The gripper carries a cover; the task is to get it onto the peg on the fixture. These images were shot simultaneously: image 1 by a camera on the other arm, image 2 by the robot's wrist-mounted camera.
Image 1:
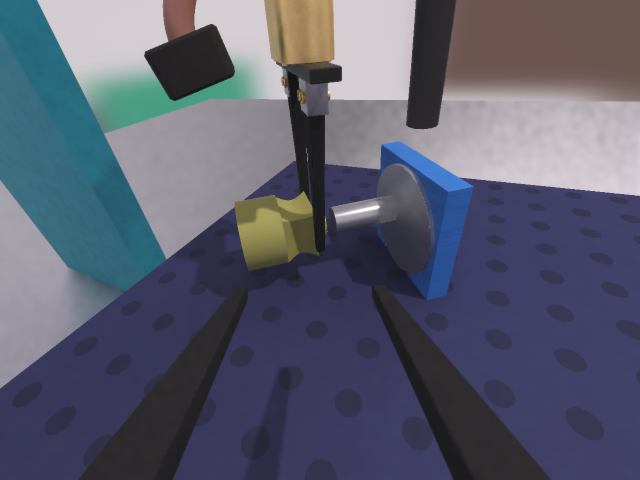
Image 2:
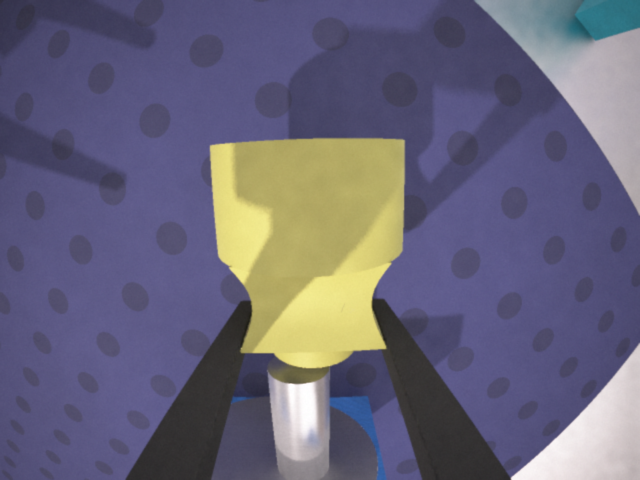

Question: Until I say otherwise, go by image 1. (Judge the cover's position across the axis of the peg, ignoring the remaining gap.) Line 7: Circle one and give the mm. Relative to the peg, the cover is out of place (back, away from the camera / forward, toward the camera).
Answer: Back, away from the camera, 5 mm
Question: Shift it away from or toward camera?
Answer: Toward
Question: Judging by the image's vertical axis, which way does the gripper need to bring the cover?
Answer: Down
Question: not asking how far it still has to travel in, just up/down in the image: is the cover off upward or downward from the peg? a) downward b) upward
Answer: b
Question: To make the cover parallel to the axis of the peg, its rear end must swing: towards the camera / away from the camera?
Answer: away
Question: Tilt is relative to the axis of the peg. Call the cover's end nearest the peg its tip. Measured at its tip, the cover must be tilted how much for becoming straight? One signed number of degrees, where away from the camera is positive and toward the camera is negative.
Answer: -2°
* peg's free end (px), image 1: (332, 220)
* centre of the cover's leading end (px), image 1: (322, 220)
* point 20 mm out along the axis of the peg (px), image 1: (307, 225)
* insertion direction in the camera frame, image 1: [0.97, -0.21, 0.15]
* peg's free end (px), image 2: (298, 366)
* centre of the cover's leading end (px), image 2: (313, 344)
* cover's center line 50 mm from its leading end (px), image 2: (308, 185)
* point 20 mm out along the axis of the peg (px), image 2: (296, 311)
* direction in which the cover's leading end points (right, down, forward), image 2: [0.02, 0.97, 0.26]
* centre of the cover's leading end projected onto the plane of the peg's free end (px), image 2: (313, 363)
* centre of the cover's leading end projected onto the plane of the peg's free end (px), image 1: (331, 218)
